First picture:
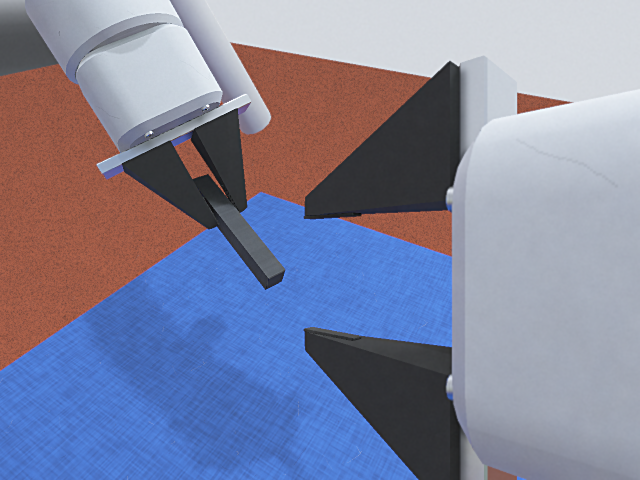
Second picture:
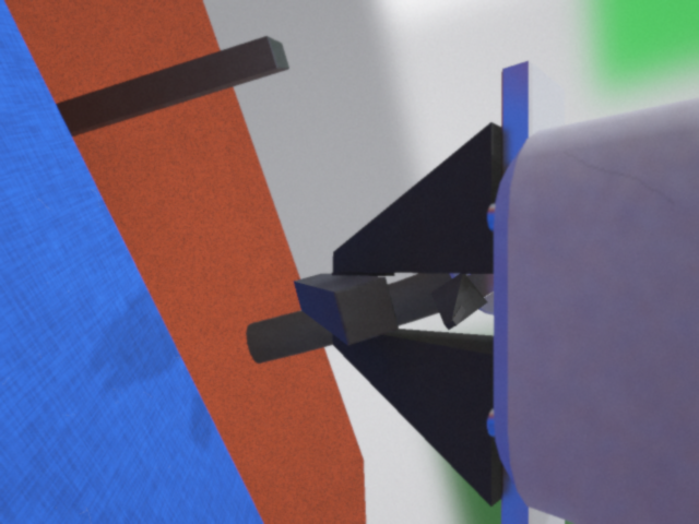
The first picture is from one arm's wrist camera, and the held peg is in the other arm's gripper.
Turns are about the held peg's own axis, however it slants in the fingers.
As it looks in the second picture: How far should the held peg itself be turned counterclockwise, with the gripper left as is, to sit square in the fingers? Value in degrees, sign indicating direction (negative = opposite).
-15
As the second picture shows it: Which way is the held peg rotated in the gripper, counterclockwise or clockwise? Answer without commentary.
Counterclockwise
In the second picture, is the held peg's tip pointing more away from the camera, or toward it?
Away
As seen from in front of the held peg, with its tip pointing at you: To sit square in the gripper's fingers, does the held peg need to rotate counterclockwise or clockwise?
Counterclockwise
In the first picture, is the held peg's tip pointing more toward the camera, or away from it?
Toward
